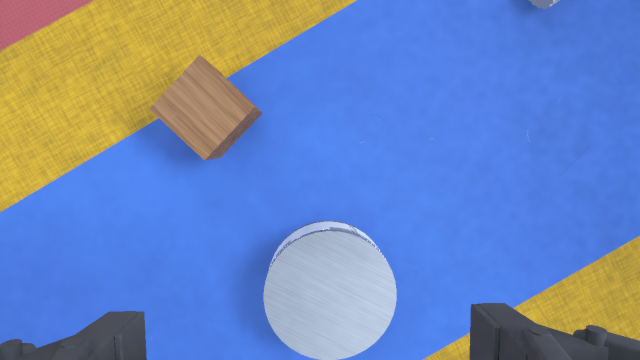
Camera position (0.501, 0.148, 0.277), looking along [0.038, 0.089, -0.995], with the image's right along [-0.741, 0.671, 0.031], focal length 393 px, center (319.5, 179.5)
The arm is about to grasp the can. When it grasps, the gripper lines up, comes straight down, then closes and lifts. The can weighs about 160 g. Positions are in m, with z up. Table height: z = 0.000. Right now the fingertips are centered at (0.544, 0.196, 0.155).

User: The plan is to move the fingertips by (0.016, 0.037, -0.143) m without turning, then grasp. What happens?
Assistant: It's held firmly, and lifts cleanly.

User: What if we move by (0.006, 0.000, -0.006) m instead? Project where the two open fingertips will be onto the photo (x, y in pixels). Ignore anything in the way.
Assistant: (141, 348) and (448, 340)

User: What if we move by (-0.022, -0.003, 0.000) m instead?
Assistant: (191, 294) and (515, 287)

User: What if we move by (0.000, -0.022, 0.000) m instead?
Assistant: (96, 296) and (425, 290)

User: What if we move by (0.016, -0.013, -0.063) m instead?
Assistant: (155, 281) and (373, 276)
